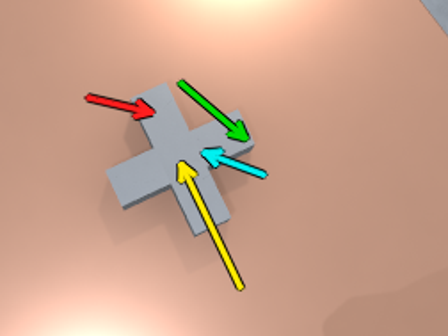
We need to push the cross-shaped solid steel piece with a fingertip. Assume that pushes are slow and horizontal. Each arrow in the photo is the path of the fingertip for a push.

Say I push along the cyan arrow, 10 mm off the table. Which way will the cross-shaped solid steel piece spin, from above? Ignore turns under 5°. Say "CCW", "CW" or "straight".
CCW
